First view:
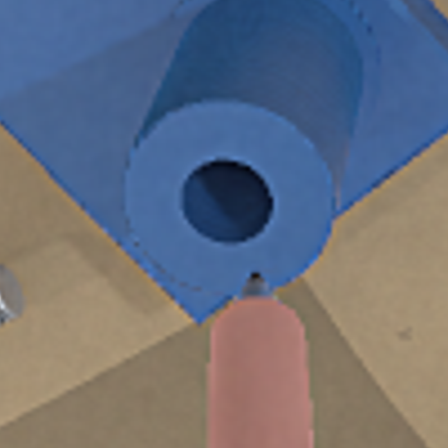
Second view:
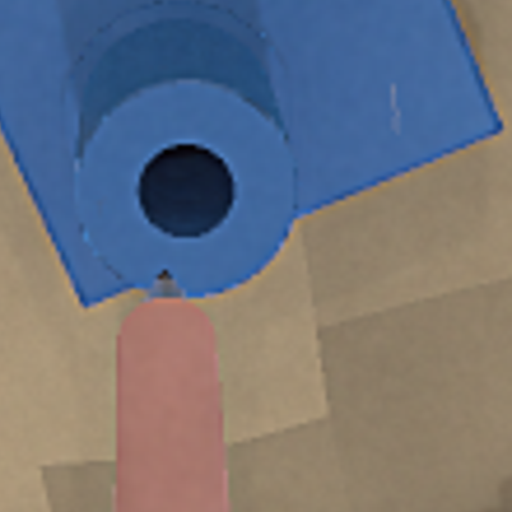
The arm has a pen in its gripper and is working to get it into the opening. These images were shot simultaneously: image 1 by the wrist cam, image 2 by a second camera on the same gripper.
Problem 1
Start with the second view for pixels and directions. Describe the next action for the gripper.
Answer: Swing the pen's back end 9° up in the image, pivoting on its leading end. Shift the pen 2.4 mm right and 4.5 mm up in the image. Then guide it straight in.

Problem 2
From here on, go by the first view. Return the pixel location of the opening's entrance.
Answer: [226, 202]

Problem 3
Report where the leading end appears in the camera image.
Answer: [255, 275]

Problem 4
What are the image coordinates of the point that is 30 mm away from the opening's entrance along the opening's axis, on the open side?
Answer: [180, 341]

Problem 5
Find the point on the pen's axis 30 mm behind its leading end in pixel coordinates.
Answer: [260, 424]

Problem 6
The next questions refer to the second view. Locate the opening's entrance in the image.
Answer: [186, 191]

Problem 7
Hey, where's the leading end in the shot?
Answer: [164, 274]

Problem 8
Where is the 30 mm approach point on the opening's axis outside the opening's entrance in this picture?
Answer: [195, 275]

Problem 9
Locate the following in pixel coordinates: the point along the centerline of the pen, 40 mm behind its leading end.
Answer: [171, 492]

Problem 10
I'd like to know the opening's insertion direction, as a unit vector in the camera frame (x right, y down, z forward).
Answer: [0.00, -0.20, 0.98]

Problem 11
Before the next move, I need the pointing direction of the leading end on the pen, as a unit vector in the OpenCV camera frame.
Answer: [0.00, -0.34, 0.94]

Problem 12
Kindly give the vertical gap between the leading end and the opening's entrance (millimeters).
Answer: 14.6 mm

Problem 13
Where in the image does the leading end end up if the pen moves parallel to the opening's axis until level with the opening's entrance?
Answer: [162, 234]

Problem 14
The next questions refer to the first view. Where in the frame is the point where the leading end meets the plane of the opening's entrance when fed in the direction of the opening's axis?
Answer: [274, 211]
